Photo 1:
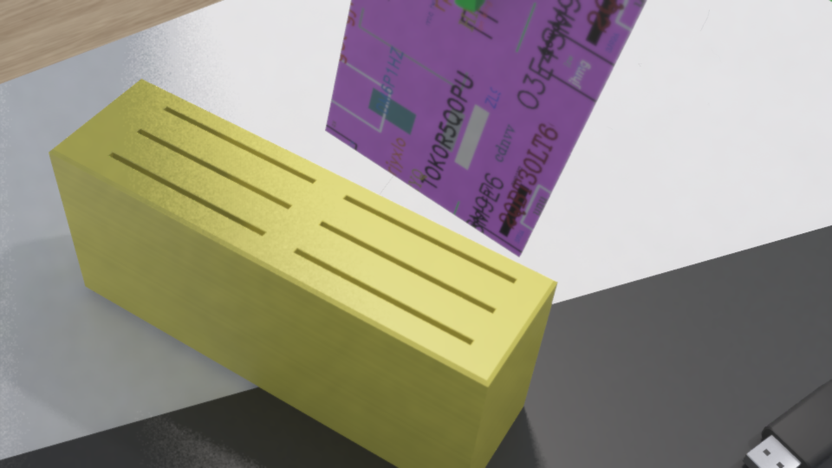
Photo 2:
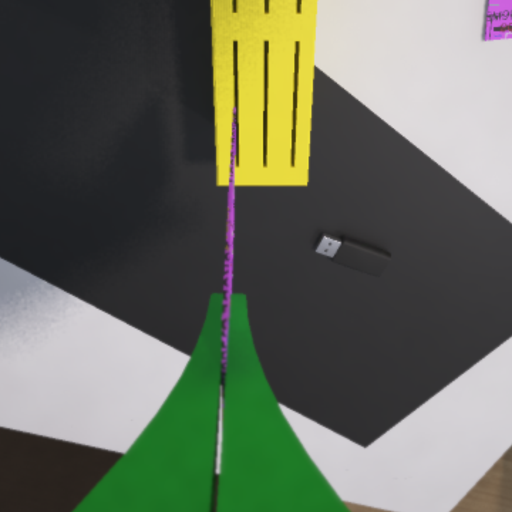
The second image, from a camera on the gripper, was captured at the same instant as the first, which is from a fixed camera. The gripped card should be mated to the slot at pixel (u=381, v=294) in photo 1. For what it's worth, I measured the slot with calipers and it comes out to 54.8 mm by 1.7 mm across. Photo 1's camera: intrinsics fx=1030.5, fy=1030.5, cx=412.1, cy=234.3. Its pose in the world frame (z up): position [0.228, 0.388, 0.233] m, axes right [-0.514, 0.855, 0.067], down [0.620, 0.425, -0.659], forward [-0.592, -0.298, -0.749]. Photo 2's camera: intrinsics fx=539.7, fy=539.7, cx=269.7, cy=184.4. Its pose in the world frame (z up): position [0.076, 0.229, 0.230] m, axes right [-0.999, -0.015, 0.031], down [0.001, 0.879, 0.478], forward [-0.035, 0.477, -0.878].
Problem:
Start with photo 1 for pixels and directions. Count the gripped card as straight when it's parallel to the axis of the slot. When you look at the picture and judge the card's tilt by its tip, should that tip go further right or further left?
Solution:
The tip should go further right.

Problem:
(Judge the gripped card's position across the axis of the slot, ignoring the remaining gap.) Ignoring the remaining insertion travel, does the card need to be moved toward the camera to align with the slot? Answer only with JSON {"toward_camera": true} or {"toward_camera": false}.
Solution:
{"toward_camera": false}

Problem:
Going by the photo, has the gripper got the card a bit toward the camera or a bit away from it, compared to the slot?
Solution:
A bit toward the camera, 4.0 mm.

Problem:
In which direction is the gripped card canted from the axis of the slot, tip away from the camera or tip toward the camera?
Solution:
away

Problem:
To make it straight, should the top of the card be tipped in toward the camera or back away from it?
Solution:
It should be tipped 4.1 degrees back away from the camera.

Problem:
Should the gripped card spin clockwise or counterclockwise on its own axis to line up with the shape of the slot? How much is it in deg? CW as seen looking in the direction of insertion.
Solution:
counterclockwise, 1.9 degrees

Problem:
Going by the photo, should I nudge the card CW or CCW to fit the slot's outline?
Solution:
Nudge it 1.9° CCW.

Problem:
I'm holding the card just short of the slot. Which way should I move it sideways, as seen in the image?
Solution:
Left.

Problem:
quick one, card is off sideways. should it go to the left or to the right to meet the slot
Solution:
to the left

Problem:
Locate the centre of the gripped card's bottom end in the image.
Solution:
(420, 192)

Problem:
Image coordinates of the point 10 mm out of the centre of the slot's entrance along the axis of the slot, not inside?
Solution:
(382, 270)

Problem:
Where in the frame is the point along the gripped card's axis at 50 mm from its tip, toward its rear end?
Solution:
(474, 29)

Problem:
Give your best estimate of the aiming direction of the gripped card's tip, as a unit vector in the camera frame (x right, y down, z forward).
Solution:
[-0.20, 0.59, 0.79]

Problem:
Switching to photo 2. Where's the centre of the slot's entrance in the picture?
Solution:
(236, 107)

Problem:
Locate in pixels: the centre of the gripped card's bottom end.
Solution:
(233, 175)

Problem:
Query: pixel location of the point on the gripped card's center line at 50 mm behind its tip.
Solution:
(228, 284)

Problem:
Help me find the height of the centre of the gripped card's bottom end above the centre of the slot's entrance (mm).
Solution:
44.2 mm

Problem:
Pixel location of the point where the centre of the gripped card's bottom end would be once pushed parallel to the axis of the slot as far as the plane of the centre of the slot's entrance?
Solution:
(236, 126)

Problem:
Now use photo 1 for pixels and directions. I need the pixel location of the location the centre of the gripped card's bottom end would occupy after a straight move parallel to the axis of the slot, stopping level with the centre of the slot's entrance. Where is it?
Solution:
(408, 309)
